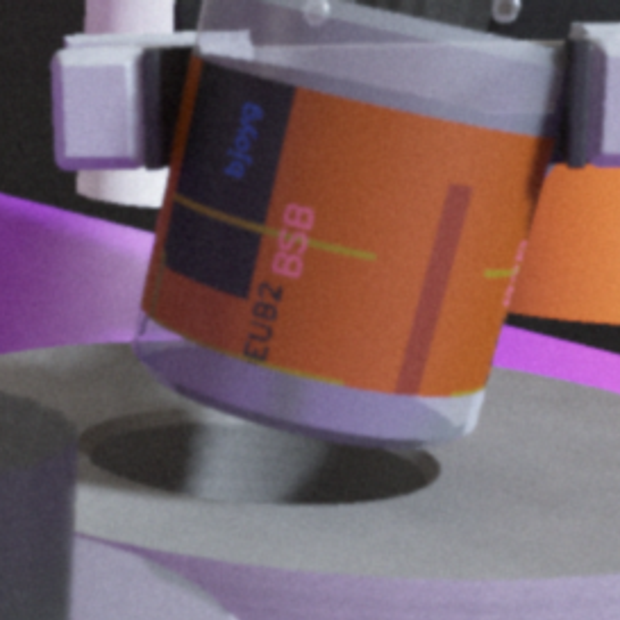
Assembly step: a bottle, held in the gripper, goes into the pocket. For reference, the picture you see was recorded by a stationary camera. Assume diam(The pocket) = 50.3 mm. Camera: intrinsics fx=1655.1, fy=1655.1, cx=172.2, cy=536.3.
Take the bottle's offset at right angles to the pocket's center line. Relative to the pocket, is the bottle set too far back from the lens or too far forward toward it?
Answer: Too far forward toward the lens, 14.5 mm.
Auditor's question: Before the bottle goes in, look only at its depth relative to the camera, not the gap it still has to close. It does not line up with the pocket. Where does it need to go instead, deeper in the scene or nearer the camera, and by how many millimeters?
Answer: Deeper in the scene, 14.5 mm
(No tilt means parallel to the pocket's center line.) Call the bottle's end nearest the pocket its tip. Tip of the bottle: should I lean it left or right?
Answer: Right.
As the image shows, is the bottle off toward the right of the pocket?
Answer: Yes
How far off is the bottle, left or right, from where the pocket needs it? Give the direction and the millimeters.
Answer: 5.3 mm right
